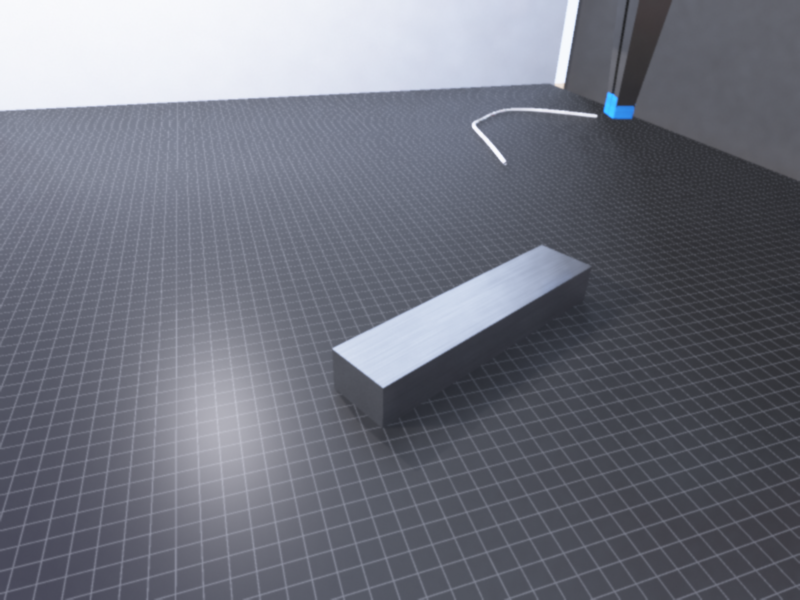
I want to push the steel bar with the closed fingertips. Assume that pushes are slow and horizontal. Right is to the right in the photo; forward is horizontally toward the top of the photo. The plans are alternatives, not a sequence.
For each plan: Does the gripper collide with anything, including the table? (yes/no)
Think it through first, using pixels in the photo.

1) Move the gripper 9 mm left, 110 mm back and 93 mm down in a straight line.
Path of the gripper's tip: (617, 115) to (625, 304)
Height above the table: 106 mm to 13 mm
Nothing is in the way.
Answer: no

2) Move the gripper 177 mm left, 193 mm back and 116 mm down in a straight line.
Path of the gripper's tip: (617, 115) to (360, 417)
Height above the table: 106 mm to -10 mm
After 196 mm, a finger hits the steel bar at (469, 300).
Answer: yes

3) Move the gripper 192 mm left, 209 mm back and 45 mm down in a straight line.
Path of the gripper's tip: (617, 115) to (322, 327)
Height above the table: 106 mm to 61 mm
Nothing is in the way.
Answer: no
